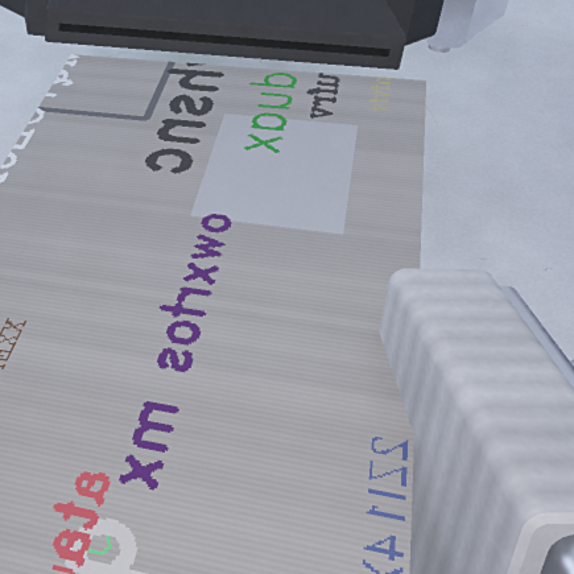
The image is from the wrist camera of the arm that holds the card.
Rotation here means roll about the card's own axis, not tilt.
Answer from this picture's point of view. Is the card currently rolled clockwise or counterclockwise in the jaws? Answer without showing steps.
counterclockwise
